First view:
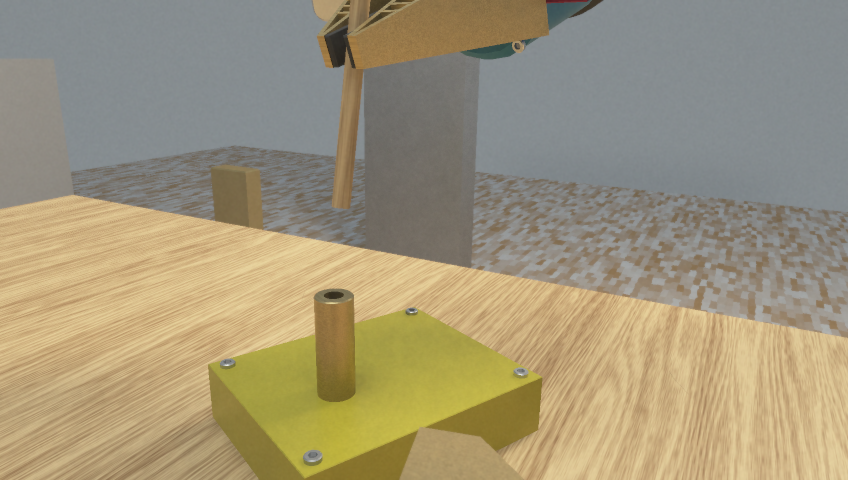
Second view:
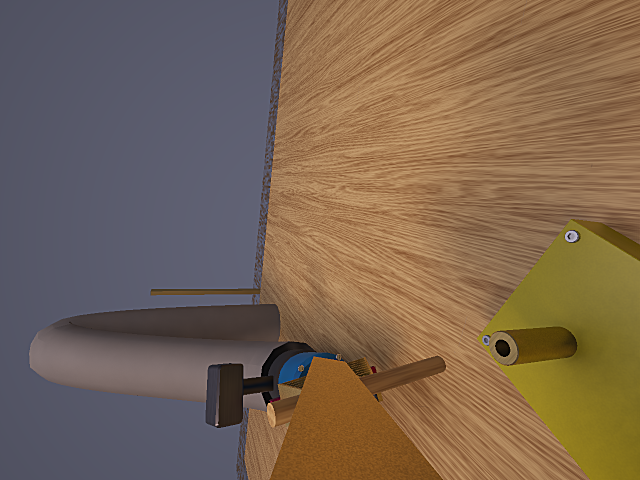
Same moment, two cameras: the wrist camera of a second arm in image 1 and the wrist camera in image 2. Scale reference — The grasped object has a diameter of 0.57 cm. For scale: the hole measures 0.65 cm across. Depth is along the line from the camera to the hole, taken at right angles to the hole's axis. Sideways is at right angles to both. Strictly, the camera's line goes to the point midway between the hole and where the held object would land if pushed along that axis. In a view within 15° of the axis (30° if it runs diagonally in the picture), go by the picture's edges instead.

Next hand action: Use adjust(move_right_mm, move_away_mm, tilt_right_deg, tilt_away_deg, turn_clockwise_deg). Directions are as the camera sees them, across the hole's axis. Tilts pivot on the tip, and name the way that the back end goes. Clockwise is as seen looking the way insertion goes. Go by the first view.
adjust(-2.9, 3.0, -7, -6, 0)
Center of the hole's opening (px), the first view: (333, 295)
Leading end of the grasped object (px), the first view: (340, 207)
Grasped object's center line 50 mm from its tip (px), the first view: (356, 38)
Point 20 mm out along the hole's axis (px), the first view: (332, 235)
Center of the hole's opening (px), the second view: (502, 348)
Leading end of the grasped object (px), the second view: (439, 364)
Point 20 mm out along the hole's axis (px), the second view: (463, 352)
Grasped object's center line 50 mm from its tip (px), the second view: (318, 400)
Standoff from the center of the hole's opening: 29.9 mm
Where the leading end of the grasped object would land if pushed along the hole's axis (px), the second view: (498, 356)
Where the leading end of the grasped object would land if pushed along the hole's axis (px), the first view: (342, 298)
